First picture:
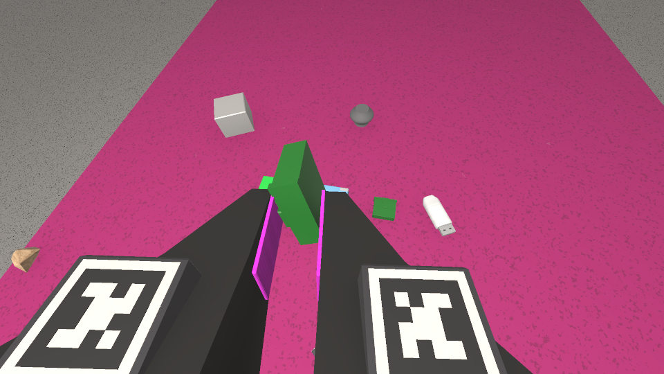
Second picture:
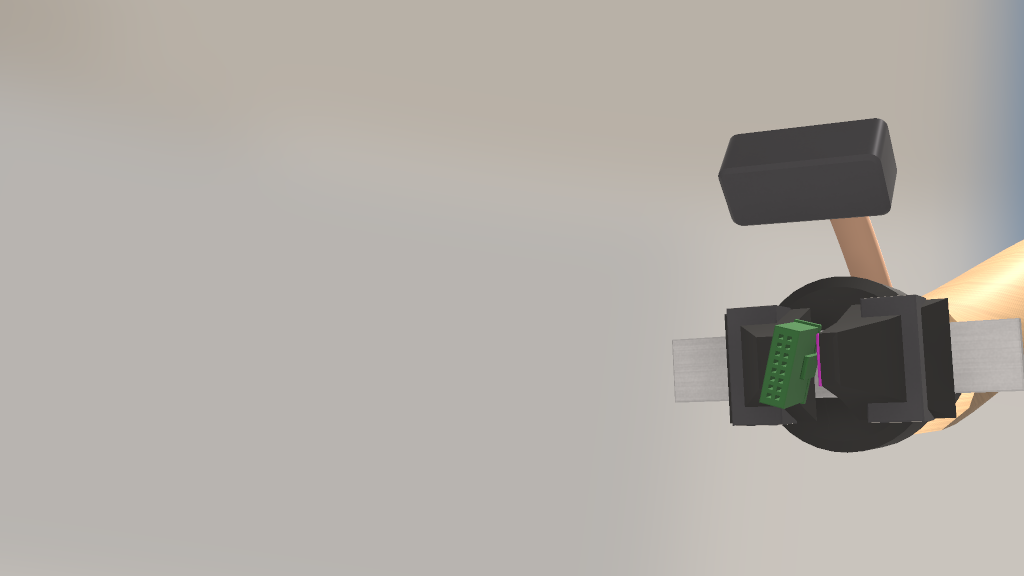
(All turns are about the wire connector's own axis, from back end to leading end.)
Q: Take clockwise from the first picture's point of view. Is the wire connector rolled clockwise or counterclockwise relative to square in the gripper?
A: Counterclockwise

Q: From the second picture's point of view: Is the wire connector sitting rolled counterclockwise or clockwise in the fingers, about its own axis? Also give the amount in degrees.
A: Clockwise, 17°
